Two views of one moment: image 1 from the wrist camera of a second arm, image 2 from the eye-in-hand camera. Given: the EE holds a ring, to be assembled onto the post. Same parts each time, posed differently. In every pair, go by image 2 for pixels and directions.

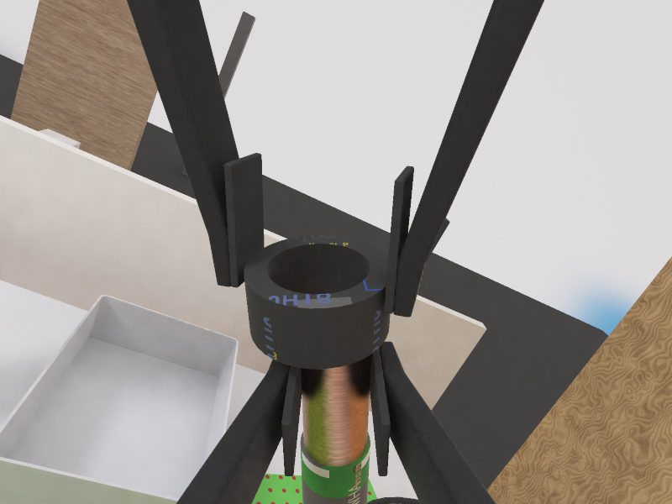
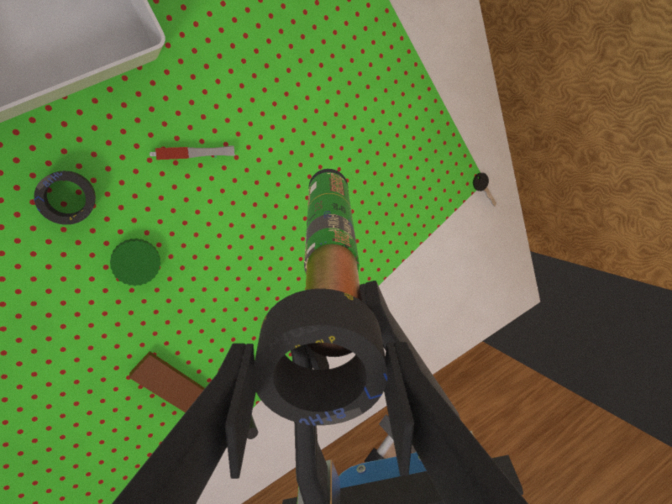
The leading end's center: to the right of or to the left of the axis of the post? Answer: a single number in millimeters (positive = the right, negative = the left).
-5

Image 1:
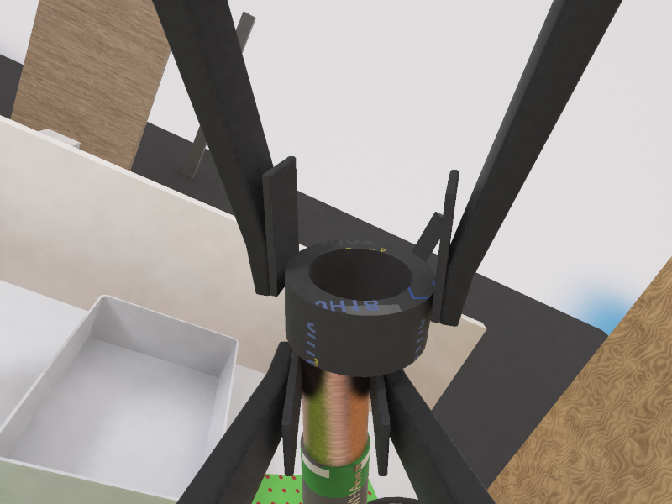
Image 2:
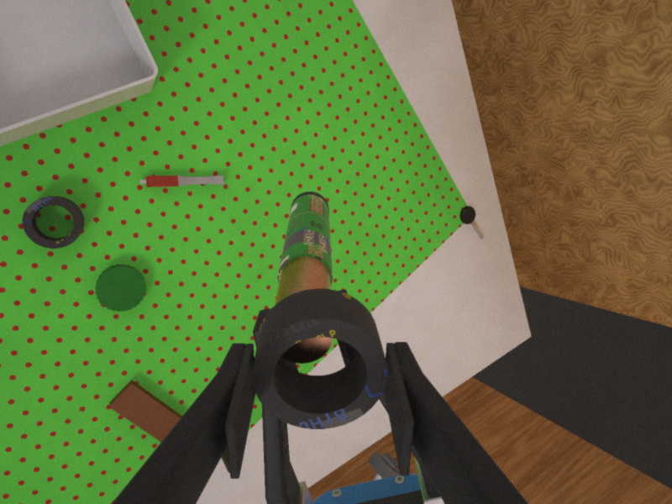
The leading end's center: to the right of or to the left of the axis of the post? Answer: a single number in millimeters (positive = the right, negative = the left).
6

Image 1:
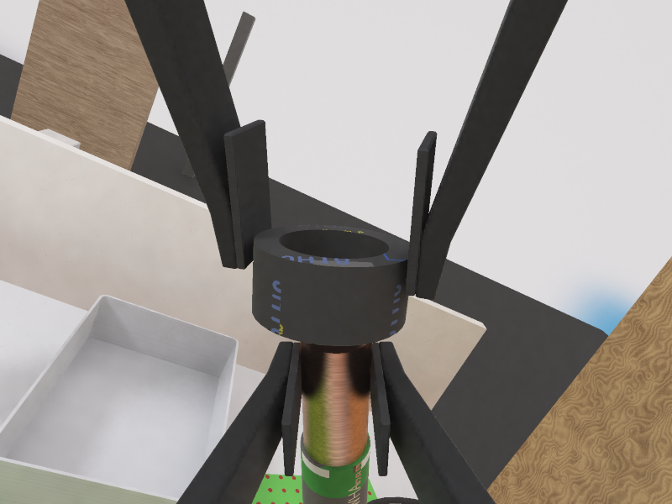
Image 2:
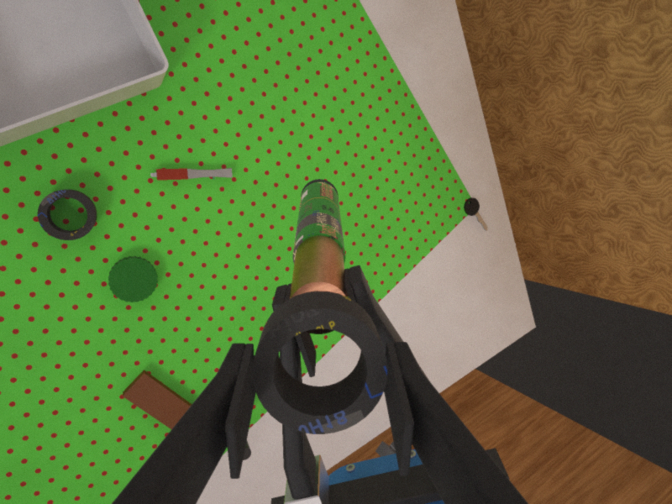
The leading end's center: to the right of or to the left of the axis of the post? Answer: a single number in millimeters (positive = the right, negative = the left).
0

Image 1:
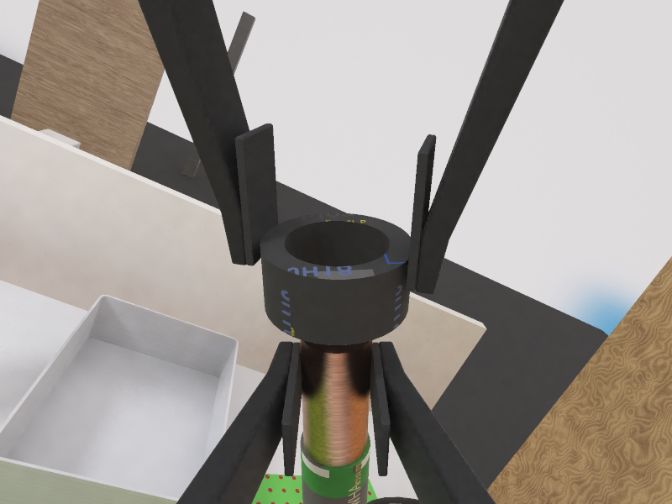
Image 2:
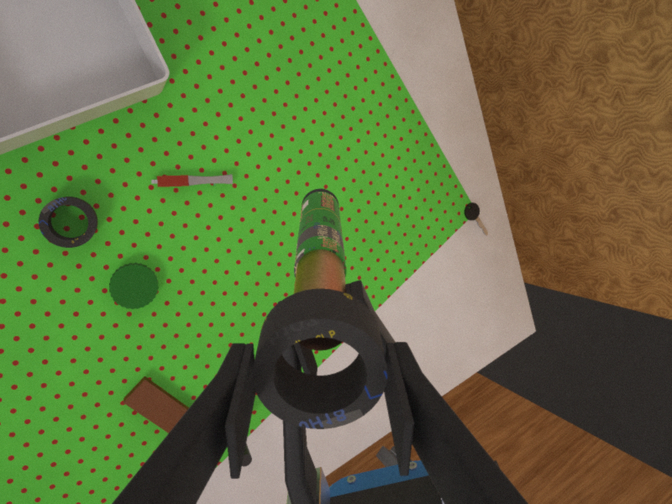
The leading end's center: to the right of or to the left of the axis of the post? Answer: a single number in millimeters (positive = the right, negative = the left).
0
